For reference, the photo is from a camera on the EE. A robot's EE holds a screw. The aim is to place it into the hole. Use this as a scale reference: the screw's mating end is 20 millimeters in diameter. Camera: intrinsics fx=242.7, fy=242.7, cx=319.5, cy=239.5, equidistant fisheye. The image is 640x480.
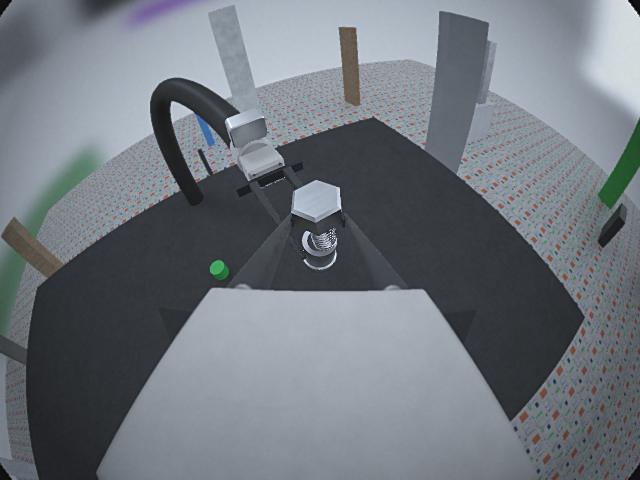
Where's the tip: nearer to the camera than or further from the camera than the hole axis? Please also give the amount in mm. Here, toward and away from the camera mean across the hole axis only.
Nearer, 3.4 mm
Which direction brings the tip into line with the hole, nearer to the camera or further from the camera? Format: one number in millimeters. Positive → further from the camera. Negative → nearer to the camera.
3.4
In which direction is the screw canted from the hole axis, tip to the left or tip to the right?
Right
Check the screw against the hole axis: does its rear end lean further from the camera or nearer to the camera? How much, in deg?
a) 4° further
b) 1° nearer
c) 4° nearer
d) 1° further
a
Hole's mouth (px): x=319, y=240
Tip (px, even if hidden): x=324, y=240
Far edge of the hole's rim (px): x=320, y=229
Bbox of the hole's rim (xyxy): [307, 229, 331, 251]
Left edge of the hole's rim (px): x=307, y=239
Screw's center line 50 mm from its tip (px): x=316, y=201
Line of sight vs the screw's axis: 31°
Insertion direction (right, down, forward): [-0.01, 0.45, 0.89]
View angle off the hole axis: 27°
